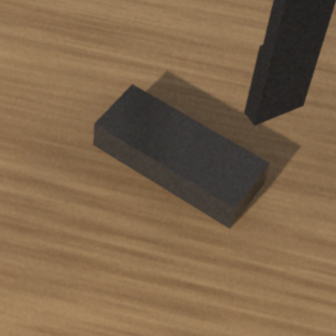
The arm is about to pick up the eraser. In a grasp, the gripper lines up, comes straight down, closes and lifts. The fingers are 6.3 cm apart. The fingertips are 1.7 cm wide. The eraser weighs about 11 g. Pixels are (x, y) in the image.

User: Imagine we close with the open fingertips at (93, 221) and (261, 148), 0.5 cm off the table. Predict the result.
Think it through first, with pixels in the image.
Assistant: Way in: clear.
The fingers overlap it by 0.7 cm from their tips.
Width at the pads: 2.5 cm
Once gripped, the pads press on it head-on.
Weight: about 11 g
Center of mass: (179, 153), 1.1 cm horizontally from the middle of where it's gripped
The pads can hold that.
Answer: It's held firmly, and lifts cleanly.
